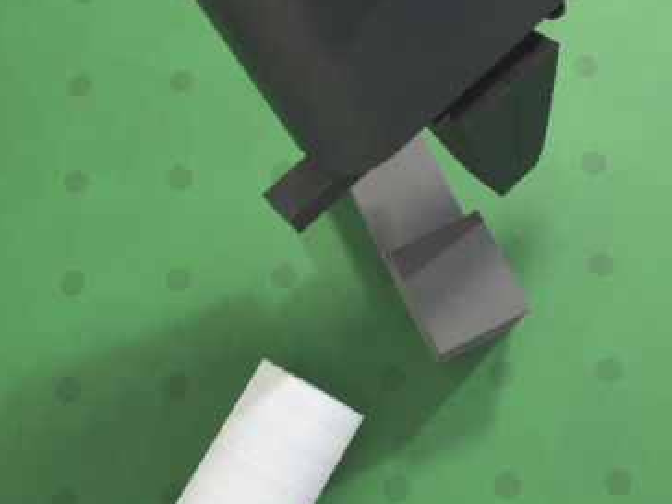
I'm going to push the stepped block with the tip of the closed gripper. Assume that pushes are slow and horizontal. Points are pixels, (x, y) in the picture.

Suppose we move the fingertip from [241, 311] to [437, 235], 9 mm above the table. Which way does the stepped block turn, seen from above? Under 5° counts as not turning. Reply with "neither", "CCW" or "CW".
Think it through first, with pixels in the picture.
In the picture, it goes mostly right.
The center of mass is at [435, 257]. Projected to the push's height, it's at [434, 261].
The push's line passes above the center of mass.
Pushing right, above the center of mass, turns it clockwise.
Answer: CW
